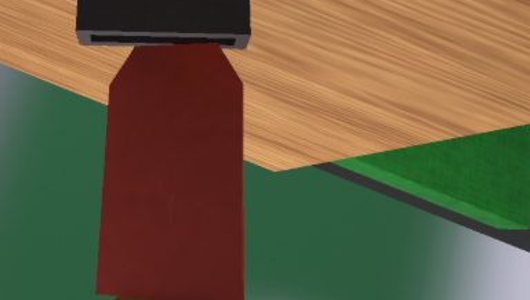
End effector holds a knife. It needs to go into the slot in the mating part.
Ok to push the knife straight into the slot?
Not yet. Twist the knife 16° clockwise, as seen from its tail end. Shift the knife 2.8 mm to the left and 5.2 mm further from the camera. Then push it straight in.
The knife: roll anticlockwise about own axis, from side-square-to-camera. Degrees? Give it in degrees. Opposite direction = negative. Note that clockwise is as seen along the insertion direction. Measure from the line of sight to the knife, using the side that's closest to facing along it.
15
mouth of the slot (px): (162, 40)
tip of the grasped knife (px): (175, 45)
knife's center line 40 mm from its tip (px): (168, 261)
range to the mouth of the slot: 15.6 cm
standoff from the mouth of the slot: 2.6 mm
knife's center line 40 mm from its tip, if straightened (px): (173, 261)
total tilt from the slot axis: 1°
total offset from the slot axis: 5.9 mm
